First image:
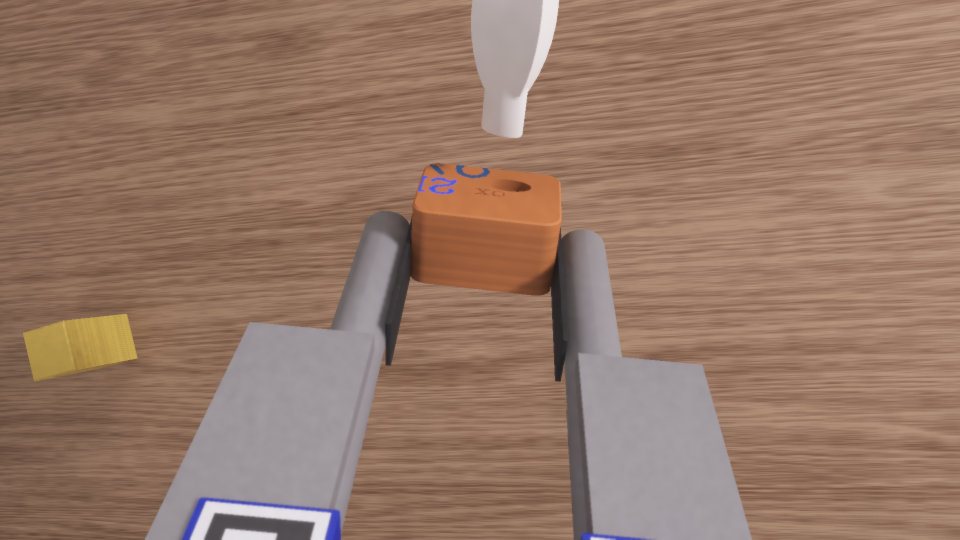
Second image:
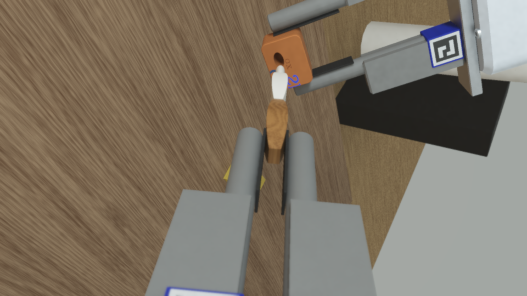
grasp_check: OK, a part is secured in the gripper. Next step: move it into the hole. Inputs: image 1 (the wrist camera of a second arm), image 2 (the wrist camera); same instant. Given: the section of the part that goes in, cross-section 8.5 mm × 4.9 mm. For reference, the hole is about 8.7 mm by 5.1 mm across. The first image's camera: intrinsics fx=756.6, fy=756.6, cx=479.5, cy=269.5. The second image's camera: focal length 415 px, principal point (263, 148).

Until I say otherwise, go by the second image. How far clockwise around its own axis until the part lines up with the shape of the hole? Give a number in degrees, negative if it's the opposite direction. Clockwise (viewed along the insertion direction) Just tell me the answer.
-23
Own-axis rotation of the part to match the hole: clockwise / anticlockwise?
Anticlockwise
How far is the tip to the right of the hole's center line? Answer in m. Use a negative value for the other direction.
0.001
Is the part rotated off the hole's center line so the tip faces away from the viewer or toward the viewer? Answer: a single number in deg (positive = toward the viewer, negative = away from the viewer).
0
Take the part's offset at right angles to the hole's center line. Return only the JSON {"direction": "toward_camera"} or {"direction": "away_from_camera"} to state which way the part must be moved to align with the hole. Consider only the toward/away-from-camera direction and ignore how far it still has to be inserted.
{"direction": "toward_camera"}
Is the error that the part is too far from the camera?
Yes
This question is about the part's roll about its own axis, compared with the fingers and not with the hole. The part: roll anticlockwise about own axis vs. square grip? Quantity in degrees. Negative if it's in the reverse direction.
0
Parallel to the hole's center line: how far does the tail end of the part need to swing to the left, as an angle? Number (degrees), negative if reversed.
0
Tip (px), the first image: (501, 131)
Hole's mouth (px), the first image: (509, 185)
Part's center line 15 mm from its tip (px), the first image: (509, 53)
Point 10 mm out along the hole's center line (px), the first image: (514, 138)
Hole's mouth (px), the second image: (278, 59)
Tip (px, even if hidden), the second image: (280, 72)
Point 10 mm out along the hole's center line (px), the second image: (278, 67)
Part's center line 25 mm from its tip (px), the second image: (278, 94)
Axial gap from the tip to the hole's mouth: 0.011 m
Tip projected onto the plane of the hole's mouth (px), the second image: (280, 64)
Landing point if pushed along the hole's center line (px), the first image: (495, 184)
